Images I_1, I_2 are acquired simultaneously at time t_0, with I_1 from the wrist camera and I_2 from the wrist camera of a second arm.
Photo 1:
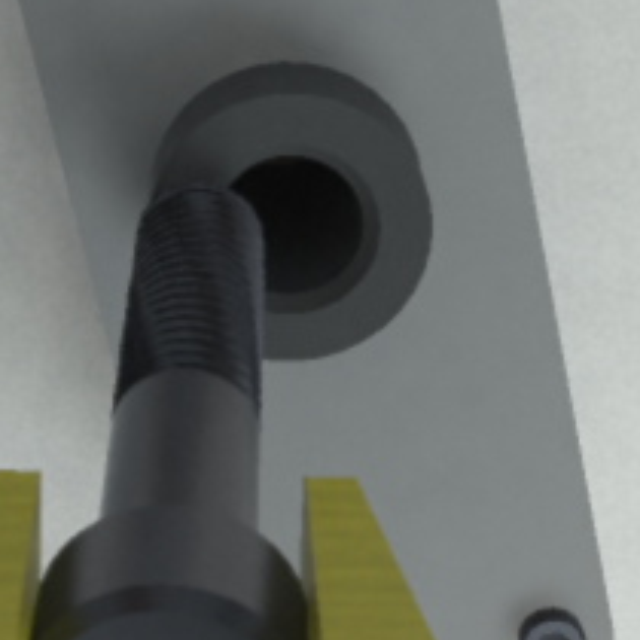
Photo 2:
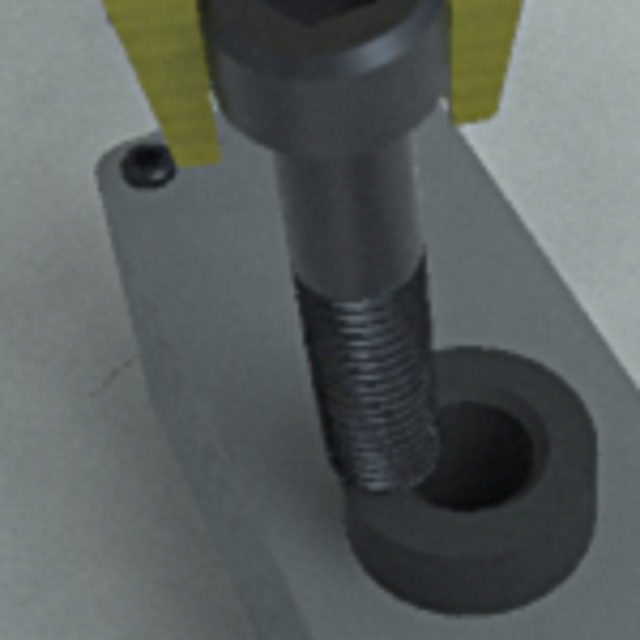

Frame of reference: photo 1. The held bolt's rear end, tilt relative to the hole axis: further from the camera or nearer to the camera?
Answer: Further

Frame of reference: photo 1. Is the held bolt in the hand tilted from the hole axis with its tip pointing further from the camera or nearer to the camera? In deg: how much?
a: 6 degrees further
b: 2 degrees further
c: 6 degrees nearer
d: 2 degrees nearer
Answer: c

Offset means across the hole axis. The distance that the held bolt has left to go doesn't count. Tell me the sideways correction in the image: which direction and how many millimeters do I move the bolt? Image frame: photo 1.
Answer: Right, 7 mm

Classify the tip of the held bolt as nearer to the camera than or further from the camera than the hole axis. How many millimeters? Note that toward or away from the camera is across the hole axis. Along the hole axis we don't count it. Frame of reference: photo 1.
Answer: 0 mm
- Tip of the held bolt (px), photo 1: (199, 237)
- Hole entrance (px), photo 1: (289, 230)
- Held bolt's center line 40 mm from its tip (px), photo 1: (177, 539)
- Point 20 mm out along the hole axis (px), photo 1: (299, 331)
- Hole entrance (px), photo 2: (466, 446)
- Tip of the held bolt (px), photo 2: (383, 445)
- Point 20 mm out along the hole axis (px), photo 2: (457, 289)
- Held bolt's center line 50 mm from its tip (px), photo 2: (327, 41)
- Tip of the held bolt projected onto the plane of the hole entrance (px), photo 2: (385, 460)
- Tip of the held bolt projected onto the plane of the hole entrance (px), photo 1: (200, 228)
